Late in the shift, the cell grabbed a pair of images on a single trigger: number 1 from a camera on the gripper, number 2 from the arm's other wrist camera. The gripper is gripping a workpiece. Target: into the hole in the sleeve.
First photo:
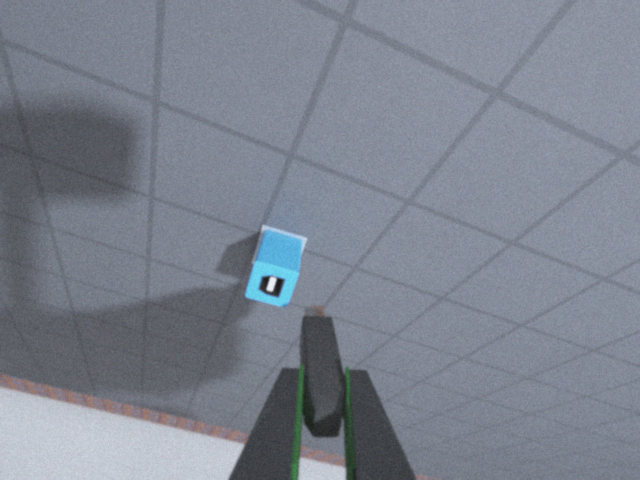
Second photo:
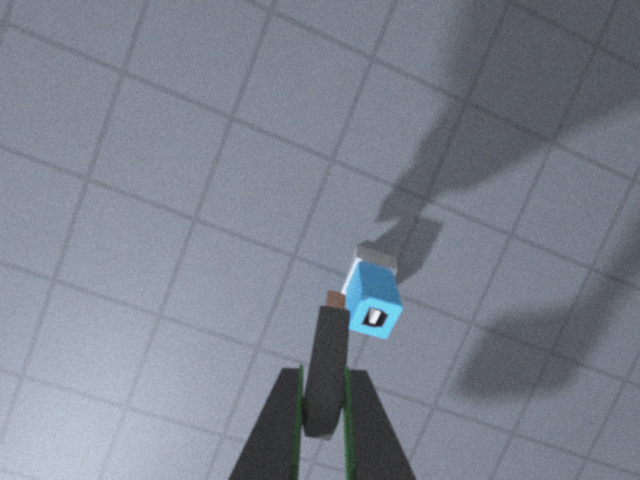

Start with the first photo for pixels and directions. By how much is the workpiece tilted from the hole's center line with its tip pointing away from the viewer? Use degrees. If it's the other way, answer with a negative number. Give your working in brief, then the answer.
If it were straight, the workpiece would be seen about 40° from end-on
It's seen about 34° from end-on
Its tail end leans 40 - 34 = 6° toward the viewer, so its tip points away from the viewer
=> 6

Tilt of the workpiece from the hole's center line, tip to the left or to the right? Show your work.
Tip at (313, 313)
50 mm back along its center line: (326, 414)
If it were straight, that would be at (307, 427)
The difference has a component of 16.2 px to the right
At about 3.51 px/mm, that's 16.2 / 3.51 = 4.6 mm
Its tail end leans asin(4.6 / 50) = 5° that way, so its tip points to the left
=> Left

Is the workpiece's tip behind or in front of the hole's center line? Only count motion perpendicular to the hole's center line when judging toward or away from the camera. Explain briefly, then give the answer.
The first photo: tip at (313, 313), hole at (271, 285)
The second photo: tip at (335, 298), hole at (375, 318)
Let g be the gap along the axis, d the offset away from the first photo's camera, and s the offset to the right in the first photo
s ≈ 18.1 mm
In the first photo it looks 7.3 mm out along the axis: 0.6 g + 0.8 d - 0.08 s = 7.3
In the second photo it looks -9.8 mm out along the axis: 0.64 g - 0.72 d - 0.26 s = -9.8
Solving: g = 2.4 mm, d = 9.2 mm
=> Behind

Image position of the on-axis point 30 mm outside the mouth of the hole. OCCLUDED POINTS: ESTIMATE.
(258, 340)

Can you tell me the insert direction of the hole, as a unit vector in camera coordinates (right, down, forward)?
[0.02, -0.48, 0.88]

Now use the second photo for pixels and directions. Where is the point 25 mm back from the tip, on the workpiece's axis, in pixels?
(329, 348)

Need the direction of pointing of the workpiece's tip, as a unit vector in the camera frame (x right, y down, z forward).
[0.12, -0.55, 0.83]

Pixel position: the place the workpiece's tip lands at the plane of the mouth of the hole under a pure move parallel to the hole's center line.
(335, 294)

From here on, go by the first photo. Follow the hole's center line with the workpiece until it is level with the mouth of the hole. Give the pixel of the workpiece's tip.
(313, 309)
